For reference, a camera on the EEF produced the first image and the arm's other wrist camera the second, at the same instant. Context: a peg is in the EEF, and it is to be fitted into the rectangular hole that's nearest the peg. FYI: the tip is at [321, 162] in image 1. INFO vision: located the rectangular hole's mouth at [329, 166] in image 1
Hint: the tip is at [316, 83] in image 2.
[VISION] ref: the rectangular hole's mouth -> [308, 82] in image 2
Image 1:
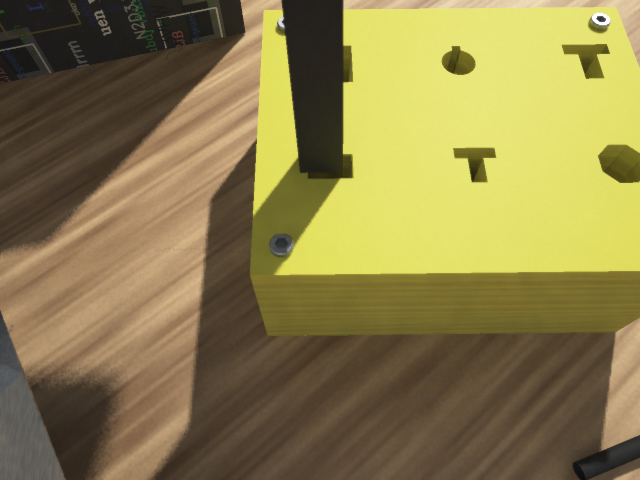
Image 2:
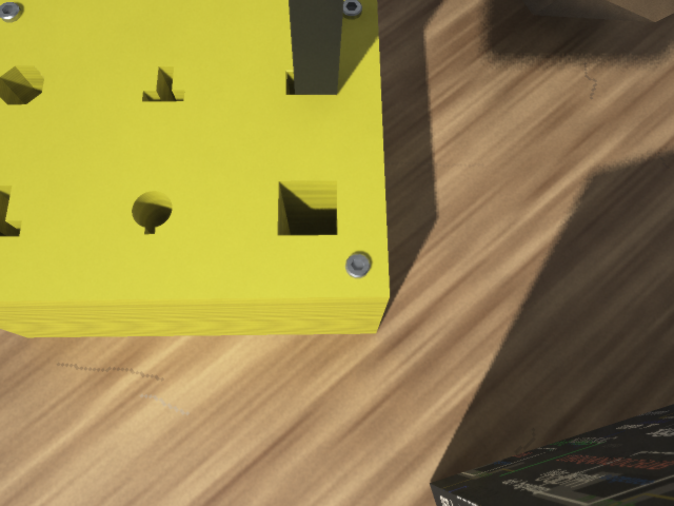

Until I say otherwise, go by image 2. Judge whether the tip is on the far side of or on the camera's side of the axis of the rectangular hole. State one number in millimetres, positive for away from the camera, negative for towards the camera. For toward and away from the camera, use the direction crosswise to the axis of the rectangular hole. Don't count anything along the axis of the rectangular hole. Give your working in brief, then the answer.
Image 2: tip at [316, 83], rectangular hole at [308, 82]
Image 1: tip at [321, 162], rectangular hole at [329, 166]
Let g be the gap along the axis, d the offset away from image 2's camera, and s the offset to the right in image 2
s ≈ 1.6 mm
In image 2 it looks -0.3 mm out along the axis: 0.58 g + 0.82 d - 0.01 s = -0.3
In image 1 it looks 0.7 mm out along the axis: 0.57 g - 0.81 d - 0.08 s = 0.7
Solving: g = 0.5 mm, d = -0.7 mm
Answer: -0.7
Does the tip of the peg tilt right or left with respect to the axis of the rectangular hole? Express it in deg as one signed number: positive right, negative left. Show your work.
Tip at [316, 83]
20 mm back along its center line: [316, 18]
If it were straight, that would be at [312, 10]
The difference has a component of 3.6 px right
At about 6.08 px/mm, that's 3.6 / 6.08 = 0.6 mm
Its upper end leans asin(0.6 / 20) = 2° that way, so its tip points left
Answer: -2
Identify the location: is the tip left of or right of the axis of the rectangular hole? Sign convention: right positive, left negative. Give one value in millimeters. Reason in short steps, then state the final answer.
Tip at [316, 83], rectangular hole at [308, 82]
Gap along the axis ≈ 0.5 mm
Pushed straight in, it lands at [316, 84]
Its miss has a component of 7.8 px right
Scale that way ≈ 5.01 px/mm
Offset = 7.8 / 5.01 = 1.6 mm
Answer: 1.6
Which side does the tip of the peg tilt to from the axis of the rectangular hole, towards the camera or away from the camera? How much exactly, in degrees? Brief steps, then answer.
If it were straight, the peg would be seen about 35° from end-on
It's seen about 31° from end-on
Its upper end leans 35 - 31 = 4° towards the camera, so its tip points away from the camera
Answer: away, 4°
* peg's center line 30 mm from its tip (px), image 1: [314, 29]
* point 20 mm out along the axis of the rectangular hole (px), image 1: [331, 94]
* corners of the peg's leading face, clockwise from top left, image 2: [295, 71], [337, 72], [337, 95], [294, 94]
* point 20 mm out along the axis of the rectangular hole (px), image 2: [302, 9]
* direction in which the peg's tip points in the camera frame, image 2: [-0.04, 0.24, 0.97]
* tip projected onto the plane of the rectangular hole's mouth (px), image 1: [321, 163]
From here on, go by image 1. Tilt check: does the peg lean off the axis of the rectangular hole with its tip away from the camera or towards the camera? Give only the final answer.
towards
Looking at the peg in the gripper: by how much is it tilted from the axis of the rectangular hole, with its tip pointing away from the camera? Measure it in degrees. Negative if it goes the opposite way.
-5
